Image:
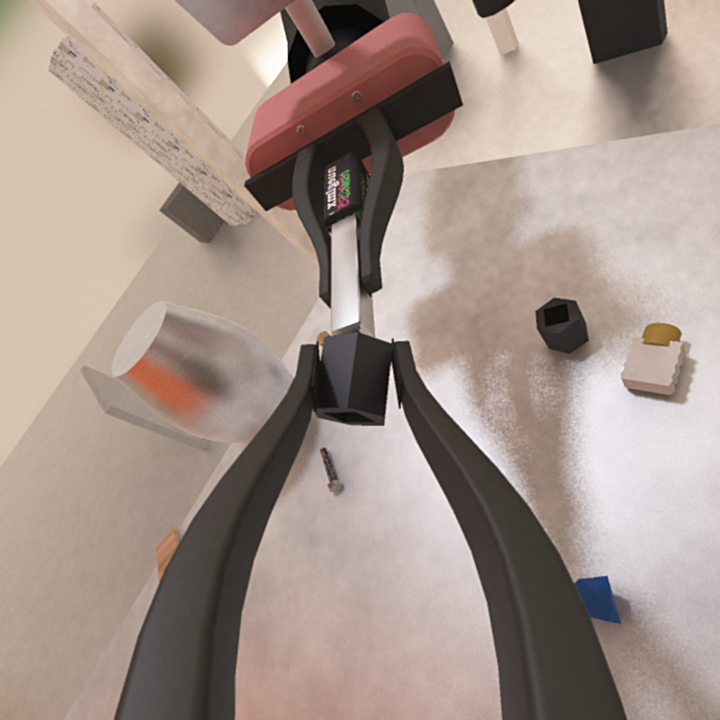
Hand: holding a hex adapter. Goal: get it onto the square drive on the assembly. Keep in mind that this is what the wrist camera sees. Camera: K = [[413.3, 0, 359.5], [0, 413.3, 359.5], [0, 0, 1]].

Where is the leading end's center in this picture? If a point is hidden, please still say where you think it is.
(359, 347)
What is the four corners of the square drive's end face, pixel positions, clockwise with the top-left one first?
(334, 336), (359, 327), (372, 342), (348, 351)
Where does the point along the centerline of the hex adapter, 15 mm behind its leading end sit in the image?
(353, 389)
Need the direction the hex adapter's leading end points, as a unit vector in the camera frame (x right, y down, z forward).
[0.12, -0.93, 0.34]
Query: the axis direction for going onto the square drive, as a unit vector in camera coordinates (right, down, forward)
[-0.04, -0.82, 0.57]
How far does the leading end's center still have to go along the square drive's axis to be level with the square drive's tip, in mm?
8.5 mm
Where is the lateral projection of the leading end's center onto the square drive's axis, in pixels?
(354, 359)
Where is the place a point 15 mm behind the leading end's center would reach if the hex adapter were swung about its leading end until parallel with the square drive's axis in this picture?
(360, 384)
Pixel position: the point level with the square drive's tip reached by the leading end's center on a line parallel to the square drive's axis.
(358, 327)
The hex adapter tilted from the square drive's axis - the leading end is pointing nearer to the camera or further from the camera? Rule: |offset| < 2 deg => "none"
Nearer
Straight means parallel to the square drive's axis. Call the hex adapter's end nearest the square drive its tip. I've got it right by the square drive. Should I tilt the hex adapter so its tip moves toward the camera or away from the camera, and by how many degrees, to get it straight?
Tip away from the camera, 15°
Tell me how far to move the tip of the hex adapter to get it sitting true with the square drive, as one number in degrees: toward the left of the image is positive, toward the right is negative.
9°
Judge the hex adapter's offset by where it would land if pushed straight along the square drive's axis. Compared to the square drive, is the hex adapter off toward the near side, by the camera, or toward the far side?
Toward the near side, 6.9 mm.
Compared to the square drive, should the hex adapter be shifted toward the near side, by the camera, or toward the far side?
Toward the far side, 6.9 mm.
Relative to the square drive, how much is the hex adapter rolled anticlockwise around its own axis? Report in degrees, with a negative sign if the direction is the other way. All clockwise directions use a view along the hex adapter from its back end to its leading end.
3
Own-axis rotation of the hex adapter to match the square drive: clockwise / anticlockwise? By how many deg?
3 deg clockwise
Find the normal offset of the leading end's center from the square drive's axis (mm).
7.2
